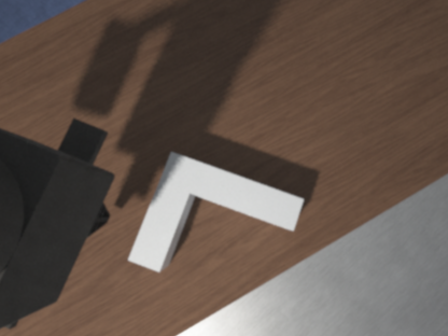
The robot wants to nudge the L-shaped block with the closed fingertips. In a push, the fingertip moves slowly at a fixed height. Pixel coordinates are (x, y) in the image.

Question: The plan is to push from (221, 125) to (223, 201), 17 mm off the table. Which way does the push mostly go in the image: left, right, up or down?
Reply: down

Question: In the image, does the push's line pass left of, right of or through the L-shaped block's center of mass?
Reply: Right of it

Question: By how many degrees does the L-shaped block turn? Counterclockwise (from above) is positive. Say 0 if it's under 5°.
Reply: -13
